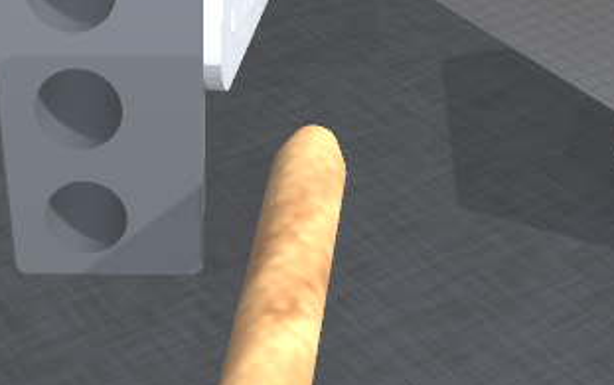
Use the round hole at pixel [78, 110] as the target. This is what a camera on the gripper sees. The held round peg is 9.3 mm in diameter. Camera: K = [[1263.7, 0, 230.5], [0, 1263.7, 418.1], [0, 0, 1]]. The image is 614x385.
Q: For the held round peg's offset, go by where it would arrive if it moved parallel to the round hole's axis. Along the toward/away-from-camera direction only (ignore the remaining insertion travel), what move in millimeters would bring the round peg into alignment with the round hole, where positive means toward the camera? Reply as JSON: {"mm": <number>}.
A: {"mm": 4}
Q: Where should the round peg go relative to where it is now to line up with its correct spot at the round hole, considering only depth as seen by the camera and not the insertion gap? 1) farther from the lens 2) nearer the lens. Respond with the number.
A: 2
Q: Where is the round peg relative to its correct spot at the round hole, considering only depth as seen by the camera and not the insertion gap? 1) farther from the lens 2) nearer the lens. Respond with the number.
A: 1
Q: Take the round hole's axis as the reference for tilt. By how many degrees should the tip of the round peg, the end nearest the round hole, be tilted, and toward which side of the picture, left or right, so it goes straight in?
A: 9° to the left
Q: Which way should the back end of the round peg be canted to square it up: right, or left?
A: It should be canted right.
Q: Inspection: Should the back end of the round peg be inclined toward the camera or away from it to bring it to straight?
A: The back end should be inclined 5° toward the camera.
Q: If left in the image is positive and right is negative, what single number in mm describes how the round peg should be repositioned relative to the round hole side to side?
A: +30 mm
